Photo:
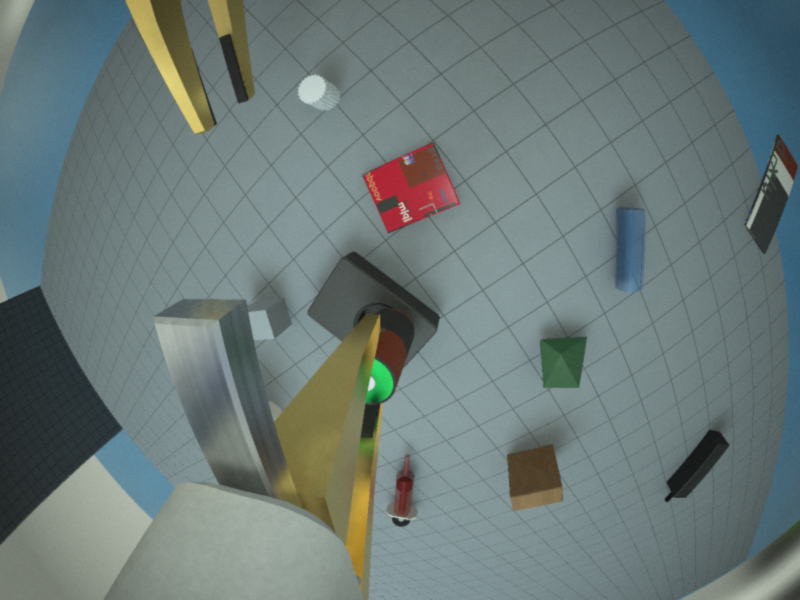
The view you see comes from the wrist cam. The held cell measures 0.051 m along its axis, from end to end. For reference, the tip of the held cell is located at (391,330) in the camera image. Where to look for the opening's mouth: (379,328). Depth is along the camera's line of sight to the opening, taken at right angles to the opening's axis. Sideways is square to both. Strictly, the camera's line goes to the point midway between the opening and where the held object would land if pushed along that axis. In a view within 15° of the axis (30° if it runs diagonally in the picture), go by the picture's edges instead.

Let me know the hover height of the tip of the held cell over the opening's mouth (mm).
0.2
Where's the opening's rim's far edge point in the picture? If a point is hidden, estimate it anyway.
(369,346)
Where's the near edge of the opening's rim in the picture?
(390,309)
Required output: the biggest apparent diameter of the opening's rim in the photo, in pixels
48
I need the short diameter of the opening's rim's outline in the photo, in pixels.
42
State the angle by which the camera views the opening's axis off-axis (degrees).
29
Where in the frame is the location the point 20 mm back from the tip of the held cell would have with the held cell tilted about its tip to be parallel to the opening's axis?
(382,347)
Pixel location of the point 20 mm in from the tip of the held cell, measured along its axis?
(382,347)
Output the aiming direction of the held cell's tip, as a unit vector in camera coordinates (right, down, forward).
[0.19, -0.33, 0.92]
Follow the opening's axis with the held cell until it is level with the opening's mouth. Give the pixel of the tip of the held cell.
(391,330)
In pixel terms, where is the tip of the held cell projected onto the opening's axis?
(379,329)
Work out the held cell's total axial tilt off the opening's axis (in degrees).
0
